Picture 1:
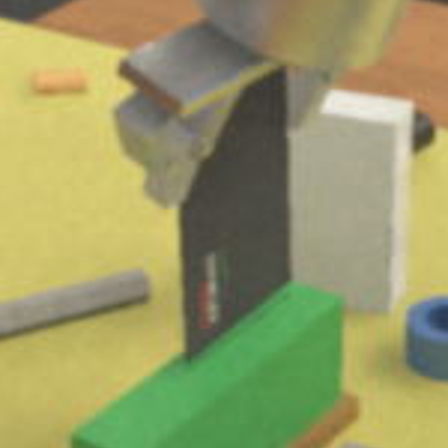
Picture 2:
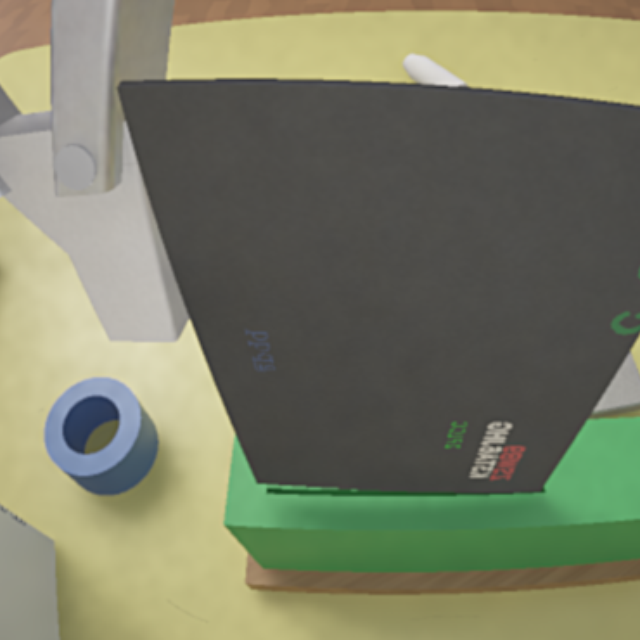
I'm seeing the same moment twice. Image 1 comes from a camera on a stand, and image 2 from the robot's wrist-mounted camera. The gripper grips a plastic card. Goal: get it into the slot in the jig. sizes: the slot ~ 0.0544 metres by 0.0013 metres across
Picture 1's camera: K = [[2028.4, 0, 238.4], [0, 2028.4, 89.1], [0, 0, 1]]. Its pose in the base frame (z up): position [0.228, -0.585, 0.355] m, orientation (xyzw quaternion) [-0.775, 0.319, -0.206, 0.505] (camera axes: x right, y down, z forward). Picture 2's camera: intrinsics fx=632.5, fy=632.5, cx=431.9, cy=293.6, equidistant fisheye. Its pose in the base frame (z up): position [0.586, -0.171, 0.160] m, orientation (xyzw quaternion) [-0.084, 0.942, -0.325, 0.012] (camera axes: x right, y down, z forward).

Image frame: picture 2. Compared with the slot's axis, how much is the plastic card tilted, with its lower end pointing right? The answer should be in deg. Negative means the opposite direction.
-3
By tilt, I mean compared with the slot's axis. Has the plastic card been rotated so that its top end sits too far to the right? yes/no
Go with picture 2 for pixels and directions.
yes
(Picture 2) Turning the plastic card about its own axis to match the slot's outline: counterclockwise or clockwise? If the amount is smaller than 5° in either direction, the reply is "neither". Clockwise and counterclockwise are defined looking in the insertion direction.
neither
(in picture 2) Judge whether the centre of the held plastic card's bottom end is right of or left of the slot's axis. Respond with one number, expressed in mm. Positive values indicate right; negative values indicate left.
-1.2
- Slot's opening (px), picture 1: (238, 331)
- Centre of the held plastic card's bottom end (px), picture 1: (240, 321)
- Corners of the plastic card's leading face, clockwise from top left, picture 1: (188, 362), (287, 282), (289, 283), (190, 363)
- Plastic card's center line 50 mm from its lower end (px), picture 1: (235, 174)
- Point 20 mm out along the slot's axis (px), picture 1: (238, 272)
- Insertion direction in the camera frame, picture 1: [0.00, 0.91, 0.40]
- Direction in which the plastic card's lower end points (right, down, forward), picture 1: [0.03, 0.89, 0.45]
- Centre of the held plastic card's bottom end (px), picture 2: (399, 489)
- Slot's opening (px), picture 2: (405, 493)
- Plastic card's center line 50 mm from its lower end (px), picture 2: (416, 344)
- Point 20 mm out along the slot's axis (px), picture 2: (405, 452)
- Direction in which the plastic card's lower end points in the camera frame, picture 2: [-0.09, 0.61, 0.78]
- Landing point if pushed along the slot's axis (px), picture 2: (399, 494)
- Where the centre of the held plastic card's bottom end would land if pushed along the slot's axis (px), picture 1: (240, 329)
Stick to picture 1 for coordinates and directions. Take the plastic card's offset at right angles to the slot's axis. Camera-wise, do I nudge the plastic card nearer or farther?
nearer
